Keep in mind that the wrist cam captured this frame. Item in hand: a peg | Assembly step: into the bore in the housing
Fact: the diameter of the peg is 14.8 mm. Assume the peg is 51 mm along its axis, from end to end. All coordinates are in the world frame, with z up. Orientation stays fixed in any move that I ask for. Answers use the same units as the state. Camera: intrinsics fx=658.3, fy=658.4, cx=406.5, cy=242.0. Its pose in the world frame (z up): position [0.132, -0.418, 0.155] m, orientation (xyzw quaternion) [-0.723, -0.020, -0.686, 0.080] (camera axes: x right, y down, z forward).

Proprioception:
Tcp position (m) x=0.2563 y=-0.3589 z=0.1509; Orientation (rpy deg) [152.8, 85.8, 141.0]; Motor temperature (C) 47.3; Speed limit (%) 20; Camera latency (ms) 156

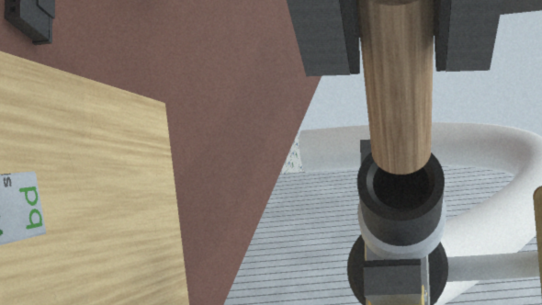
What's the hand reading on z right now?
0.1509 m
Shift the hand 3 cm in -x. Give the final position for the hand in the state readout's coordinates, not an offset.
x=0.2263 y=-0.3589 z=0.1509
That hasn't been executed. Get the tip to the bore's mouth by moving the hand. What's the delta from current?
x=0.0135 y=-0.0045 z=-0.0014
